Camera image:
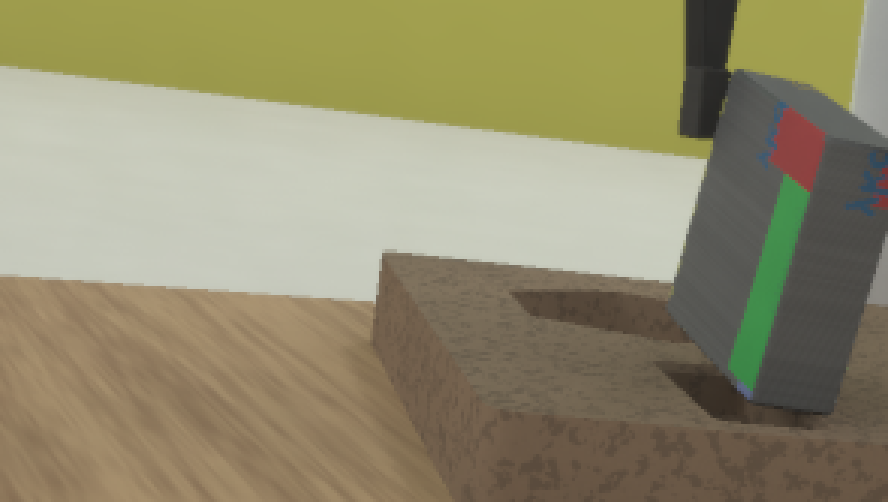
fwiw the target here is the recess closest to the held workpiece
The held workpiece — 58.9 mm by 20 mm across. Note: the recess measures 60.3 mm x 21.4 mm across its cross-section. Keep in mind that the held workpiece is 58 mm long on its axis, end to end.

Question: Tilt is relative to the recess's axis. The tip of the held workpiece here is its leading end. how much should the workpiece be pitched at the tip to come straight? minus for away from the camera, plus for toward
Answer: +6°

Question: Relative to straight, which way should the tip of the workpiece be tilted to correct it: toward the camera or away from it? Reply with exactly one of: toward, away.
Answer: toward

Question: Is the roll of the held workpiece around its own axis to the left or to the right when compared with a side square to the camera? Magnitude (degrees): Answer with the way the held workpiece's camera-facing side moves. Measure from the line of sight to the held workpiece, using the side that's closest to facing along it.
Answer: Right, 24°

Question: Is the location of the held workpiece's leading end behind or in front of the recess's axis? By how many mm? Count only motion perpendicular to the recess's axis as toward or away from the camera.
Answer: Can't tell exactly from this view: somewhere between 2.0 mm behind and 18.0 mm behind. I'd look again from closer, or from another side.

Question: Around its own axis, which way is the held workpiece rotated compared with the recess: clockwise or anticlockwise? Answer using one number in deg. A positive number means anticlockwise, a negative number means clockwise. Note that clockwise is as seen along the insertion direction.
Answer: 7

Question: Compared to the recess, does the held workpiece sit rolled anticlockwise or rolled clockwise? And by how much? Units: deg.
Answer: Anticlockwise, 7°

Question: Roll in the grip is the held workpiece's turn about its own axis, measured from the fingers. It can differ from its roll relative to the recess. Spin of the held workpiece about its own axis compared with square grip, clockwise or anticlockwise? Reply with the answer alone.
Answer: Clockwise
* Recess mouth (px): (737, 393)
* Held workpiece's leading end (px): (745, 362)
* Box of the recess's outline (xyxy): [659, 361, 824, 428]
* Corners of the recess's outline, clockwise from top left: (659, 361), (750, 370), (824, 428), (723, 419)
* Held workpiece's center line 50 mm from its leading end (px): (808, 145)
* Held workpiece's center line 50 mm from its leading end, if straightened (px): (778, 135)
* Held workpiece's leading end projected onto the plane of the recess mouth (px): (741, 385)
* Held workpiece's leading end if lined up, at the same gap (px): (741, 370)
